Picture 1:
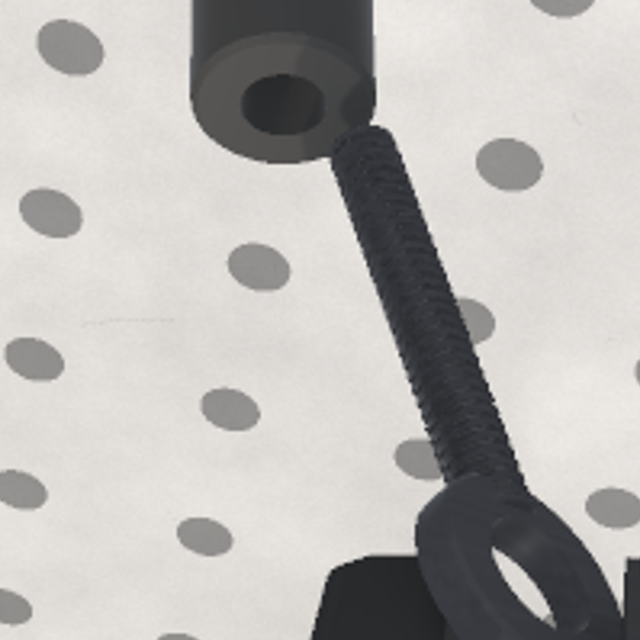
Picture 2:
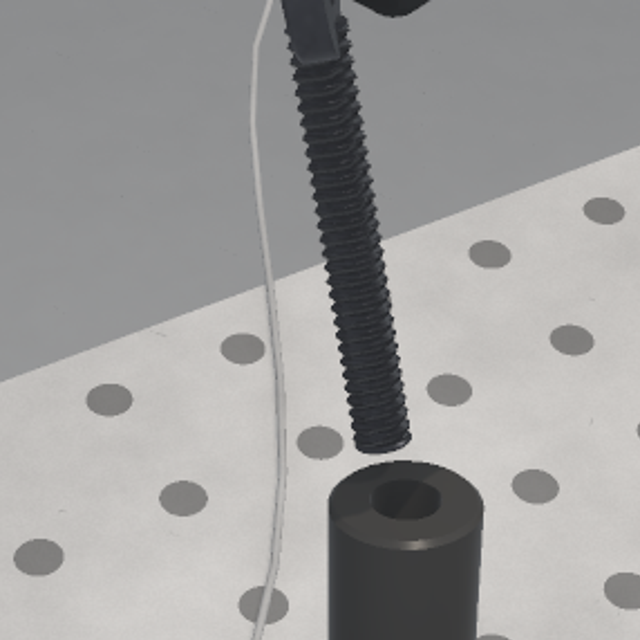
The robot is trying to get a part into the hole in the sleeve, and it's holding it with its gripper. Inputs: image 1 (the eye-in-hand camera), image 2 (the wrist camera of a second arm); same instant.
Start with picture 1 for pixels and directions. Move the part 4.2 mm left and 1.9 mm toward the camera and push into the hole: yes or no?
No. Tilt the part's rear end 14 deg left, pivoting on its leading end. Then make that move, and guide it straight in.
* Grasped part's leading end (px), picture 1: (361, 148)
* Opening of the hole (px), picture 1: (283, 105)
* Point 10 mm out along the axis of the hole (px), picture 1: (285, 243)
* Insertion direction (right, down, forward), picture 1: [-0.06, -0.84, 0.53]
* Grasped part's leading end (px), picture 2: (383, 443)
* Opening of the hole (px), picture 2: (405, 499)
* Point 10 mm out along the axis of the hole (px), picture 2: (409, 362)
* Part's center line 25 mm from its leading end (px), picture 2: (320, 49)
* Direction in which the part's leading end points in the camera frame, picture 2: [0.16, 0.83, 0.53]
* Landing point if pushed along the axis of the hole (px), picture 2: (383, 463)
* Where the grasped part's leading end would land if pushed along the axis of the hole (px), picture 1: (360, 128)

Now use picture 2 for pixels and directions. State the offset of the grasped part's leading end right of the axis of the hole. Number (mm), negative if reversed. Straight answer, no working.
-1.6
